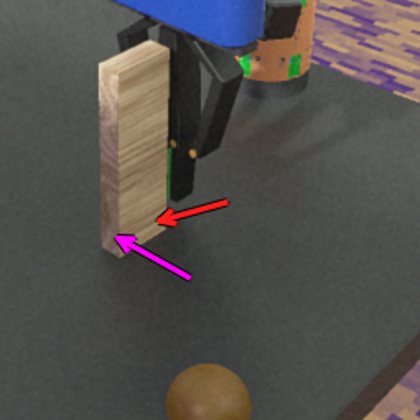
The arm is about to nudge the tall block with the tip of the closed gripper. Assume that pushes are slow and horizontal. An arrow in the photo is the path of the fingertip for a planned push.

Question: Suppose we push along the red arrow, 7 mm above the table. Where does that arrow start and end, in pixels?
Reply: From (225, 202) to (159, 220)

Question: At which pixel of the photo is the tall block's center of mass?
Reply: (134, 151)

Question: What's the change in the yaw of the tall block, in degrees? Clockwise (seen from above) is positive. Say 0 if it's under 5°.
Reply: 0
